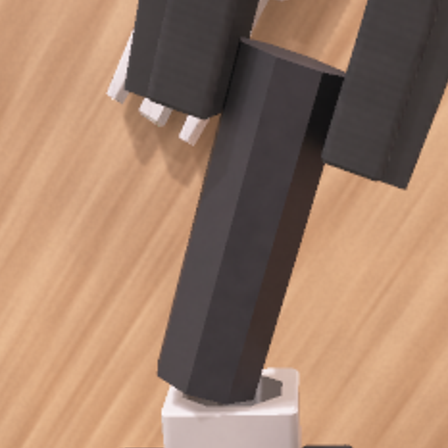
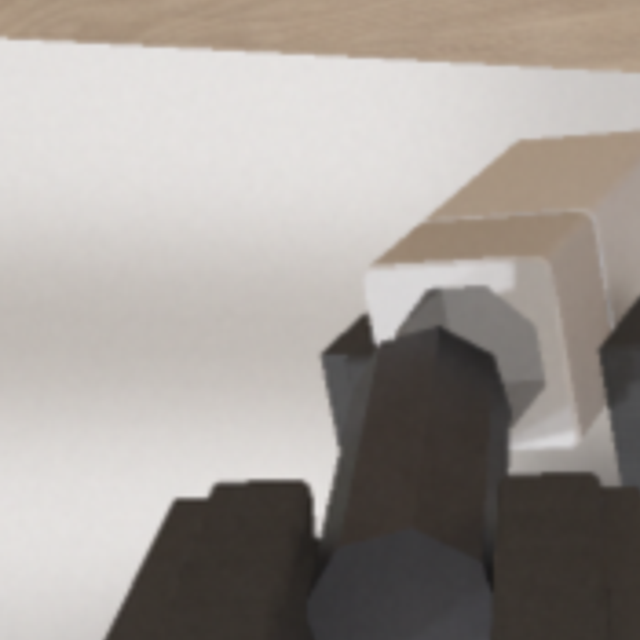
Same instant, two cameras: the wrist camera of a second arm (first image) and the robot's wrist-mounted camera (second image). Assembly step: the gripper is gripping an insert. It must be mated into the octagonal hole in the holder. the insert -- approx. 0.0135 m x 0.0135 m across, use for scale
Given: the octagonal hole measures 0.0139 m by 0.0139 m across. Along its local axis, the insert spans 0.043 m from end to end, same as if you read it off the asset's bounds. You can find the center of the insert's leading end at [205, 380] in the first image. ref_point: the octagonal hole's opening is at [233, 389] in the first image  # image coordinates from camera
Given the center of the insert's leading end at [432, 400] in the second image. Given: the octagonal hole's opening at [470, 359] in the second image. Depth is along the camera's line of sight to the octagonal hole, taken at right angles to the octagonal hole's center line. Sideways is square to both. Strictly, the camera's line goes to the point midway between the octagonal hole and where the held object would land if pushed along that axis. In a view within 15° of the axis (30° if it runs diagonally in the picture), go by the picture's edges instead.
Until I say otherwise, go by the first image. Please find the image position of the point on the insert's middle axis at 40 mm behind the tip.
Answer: [287, 84]
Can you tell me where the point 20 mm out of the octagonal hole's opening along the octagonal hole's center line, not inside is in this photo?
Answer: [224, 247]
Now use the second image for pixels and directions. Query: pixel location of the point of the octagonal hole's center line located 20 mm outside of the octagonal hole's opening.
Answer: [388, 446]
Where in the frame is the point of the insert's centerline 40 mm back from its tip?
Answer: [406, 598]
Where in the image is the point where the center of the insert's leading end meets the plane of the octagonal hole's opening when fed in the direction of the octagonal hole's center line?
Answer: [441, 390]
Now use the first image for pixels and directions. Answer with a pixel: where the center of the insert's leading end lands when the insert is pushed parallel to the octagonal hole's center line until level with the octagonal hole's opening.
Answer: [206, 397]
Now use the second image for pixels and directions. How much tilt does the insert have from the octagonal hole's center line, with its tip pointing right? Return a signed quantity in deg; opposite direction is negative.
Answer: -12
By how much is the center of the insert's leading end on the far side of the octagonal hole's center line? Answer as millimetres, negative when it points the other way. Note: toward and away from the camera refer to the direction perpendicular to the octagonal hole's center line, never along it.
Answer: 4.6
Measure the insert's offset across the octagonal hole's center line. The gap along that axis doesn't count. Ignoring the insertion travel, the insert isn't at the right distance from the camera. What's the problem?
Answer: It's too far from the camera.
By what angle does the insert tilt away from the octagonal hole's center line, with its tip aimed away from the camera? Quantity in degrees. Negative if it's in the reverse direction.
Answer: 14
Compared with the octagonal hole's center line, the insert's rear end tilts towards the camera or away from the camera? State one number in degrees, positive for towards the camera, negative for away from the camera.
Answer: 14
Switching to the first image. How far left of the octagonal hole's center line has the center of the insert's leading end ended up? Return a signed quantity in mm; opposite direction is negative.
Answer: 3.7
